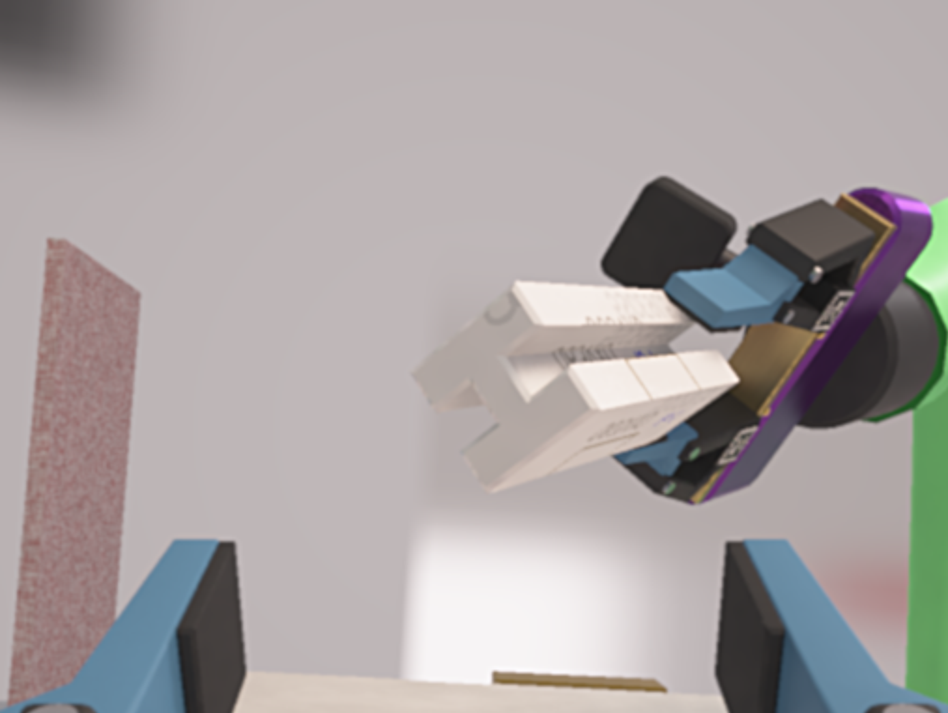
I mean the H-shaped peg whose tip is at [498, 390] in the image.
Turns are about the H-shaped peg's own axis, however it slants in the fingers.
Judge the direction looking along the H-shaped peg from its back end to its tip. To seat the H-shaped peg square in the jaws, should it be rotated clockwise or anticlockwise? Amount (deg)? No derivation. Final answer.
Clockwise, 19 deg
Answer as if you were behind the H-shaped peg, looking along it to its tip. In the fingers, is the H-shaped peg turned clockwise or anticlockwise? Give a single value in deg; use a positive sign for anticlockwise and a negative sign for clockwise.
19
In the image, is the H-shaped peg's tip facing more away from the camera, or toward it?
Toward
